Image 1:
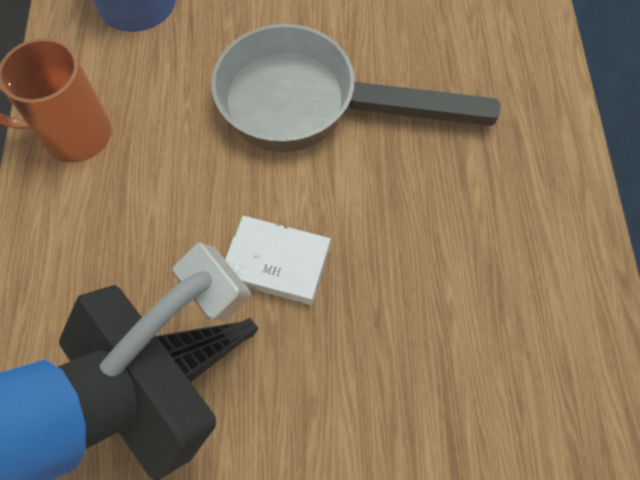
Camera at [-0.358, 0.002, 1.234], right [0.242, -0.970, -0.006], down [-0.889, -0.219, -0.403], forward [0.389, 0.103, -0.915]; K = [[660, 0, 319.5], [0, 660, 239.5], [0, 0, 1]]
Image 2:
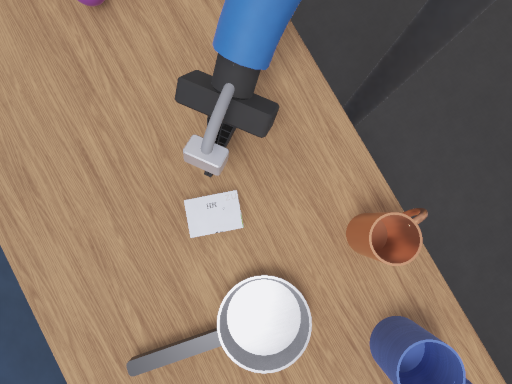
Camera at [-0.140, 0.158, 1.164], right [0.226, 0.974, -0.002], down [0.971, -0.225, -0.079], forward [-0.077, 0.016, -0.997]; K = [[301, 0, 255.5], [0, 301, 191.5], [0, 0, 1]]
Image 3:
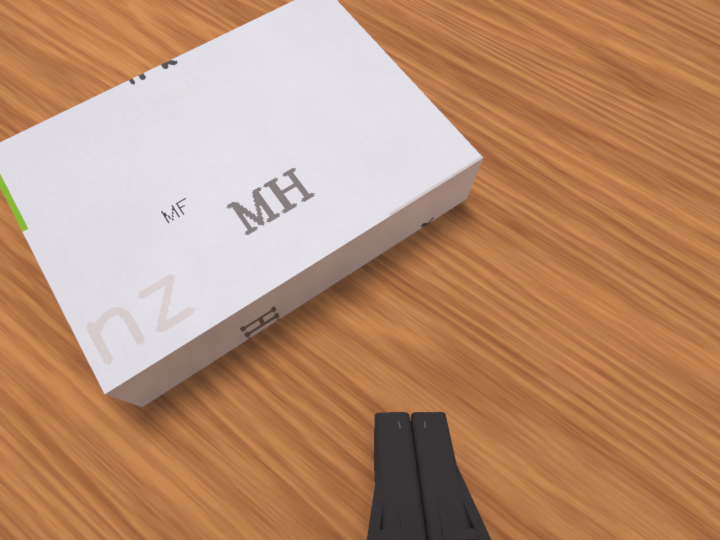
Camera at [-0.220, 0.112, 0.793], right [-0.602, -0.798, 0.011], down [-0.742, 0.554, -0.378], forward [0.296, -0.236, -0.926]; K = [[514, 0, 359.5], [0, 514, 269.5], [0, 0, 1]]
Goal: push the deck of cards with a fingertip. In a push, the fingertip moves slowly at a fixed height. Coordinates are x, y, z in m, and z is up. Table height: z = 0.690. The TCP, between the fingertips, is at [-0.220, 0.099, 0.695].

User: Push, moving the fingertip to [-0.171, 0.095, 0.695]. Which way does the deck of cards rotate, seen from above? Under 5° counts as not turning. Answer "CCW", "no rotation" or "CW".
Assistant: no rotation

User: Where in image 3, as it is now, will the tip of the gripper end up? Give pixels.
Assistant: [276, 229]

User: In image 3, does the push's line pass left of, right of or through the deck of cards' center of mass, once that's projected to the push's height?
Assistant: Through it
